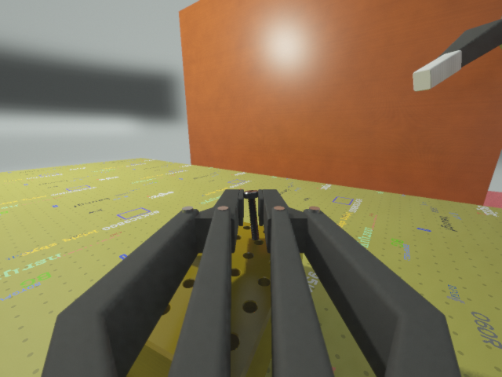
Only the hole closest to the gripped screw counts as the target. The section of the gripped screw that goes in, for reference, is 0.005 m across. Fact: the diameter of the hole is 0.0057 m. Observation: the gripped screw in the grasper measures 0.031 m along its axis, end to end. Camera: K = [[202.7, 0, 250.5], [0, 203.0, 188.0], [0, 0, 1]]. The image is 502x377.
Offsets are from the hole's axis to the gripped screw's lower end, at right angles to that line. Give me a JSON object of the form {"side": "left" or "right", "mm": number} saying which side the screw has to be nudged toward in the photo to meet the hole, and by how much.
{"side": "right", "mm": 2.1}
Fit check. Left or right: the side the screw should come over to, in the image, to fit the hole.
Right
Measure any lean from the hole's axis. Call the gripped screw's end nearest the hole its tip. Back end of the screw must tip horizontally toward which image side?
Right
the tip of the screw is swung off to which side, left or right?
right
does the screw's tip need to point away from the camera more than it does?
yes
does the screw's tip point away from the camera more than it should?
no
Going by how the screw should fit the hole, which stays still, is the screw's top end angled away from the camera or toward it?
The top end is angled 6 degrees away from the camera.
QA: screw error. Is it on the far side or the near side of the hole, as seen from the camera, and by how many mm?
Far side, 3.5 mm
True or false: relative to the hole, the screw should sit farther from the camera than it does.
False
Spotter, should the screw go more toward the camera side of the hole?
Yes
